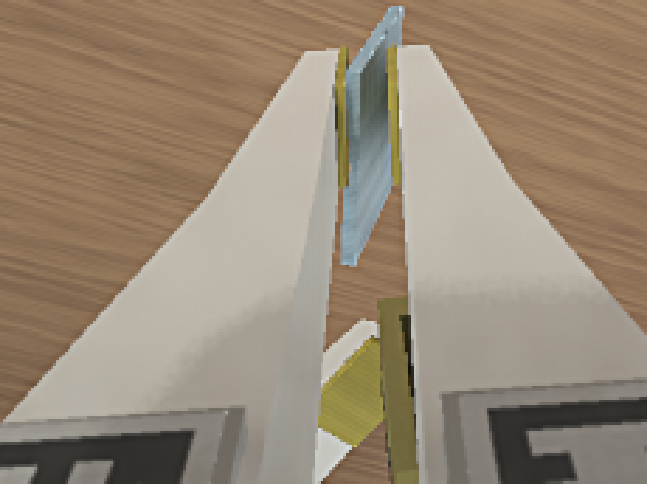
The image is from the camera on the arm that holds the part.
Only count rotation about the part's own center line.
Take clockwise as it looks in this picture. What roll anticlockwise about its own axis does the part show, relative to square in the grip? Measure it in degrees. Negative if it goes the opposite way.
-17
